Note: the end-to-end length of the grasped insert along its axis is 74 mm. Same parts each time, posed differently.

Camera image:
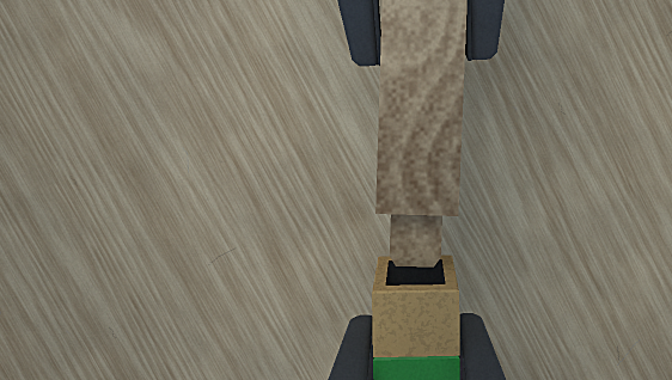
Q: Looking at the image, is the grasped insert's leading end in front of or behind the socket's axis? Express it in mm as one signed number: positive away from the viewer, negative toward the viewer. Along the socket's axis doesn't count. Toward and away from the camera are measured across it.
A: 2.6
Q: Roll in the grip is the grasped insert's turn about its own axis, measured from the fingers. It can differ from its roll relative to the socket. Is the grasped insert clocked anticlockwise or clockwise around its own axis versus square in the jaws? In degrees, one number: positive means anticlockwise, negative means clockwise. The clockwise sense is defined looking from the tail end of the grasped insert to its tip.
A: 0
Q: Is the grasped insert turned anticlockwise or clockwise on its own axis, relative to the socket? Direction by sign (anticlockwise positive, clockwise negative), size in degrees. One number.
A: 0
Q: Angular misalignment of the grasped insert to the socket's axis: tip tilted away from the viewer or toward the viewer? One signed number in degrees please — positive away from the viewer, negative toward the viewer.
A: -1
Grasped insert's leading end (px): (414, 259)
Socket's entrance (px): (415, 271)

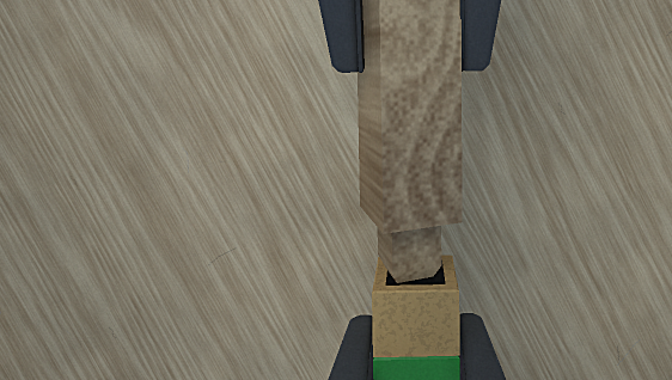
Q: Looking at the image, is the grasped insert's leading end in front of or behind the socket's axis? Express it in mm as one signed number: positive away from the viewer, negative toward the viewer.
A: -0.4
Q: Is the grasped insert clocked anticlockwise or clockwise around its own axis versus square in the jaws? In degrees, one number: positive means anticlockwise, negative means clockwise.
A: 20
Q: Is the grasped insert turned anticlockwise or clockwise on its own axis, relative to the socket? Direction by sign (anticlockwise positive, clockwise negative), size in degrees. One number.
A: 20
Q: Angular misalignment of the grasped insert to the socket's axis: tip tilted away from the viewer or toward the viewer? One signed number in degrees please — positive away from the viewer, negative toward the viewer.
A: 0
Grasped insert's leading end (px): (408, 271)
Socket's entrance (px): (415, 271)

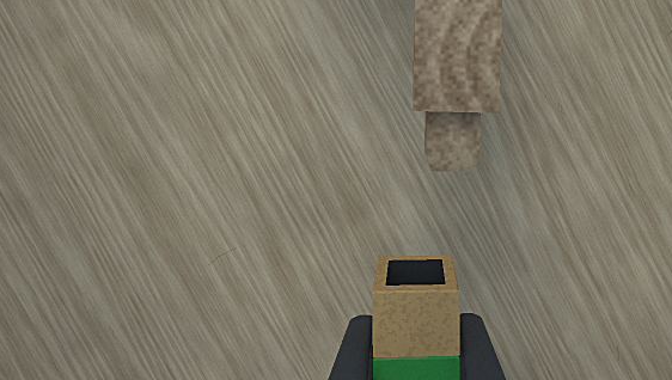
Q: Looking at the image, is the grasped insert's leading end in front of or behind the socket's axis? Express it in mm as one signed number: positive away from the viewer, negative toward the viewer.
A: 0.2
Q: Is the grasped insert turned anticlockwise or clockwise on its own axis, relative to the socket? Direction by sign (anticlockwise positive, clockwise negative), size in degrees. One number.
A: 0
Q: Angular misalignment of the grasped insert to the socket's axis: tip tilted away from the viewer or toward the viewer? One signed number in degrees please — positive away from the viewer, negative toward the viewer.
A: -1
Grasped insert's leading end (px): (449, 167)
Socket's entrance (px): (415, 271)

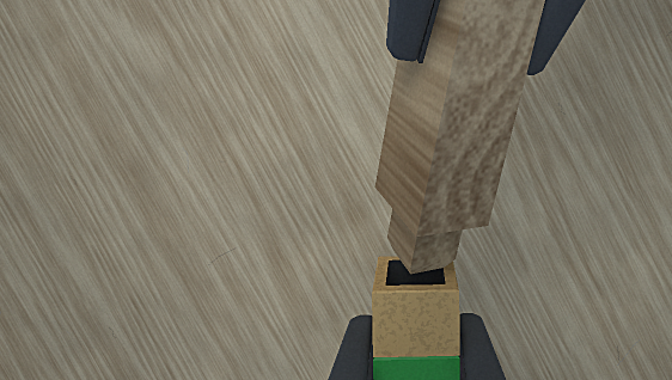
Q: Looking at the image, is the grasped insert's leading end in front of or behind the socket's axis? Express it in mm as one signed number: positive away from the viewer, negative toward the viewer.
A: -2.1
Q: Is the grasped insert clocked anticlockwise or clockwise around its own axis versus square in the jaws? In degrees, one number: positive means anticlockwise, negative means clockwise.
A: 13
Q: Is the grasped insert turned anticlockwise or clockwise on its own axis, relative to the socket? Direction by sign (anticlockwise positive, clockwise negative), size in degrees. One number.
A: 29
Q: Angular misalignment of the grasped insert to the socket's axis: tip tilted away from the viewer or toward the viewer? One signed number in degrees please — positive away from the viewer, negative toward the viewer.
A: 12
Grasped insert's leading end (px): (418, 258)
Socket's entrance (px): (415, 271)
